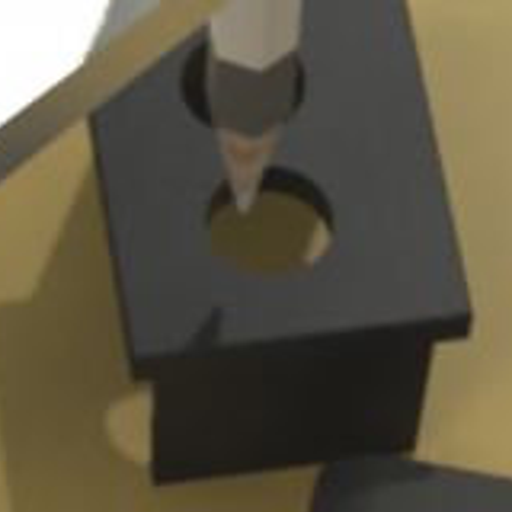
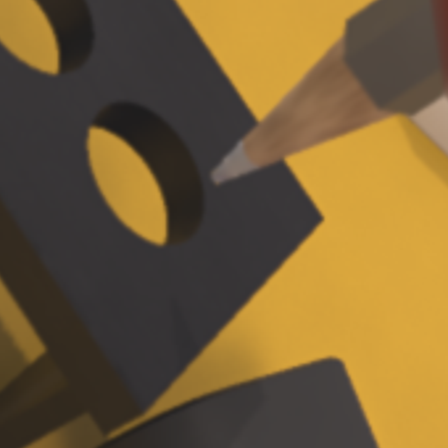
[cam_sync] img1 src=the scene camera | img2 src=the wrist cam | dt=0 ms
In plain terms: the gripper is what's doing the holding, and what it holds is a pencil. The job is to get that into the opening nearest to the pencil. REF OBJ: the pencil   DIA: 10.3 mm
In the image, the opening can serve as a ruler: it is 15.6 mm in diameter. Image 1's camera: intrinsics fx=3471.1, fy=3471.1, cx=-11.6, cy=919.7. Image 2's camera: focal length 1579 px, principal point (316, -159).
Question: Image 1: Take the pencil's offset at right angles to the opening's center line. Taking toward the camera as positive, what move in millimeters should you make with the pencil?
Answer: -4.6 mm
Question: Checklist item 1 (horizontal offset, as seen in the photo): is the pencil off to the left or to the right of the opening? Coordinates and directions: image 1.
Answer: Left
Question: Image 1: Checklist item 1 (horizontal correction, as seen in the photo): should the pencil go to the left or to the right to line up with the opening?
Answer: Right
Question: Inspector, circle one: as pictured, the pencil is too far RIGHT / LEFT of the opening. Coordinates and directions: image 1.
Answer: Left
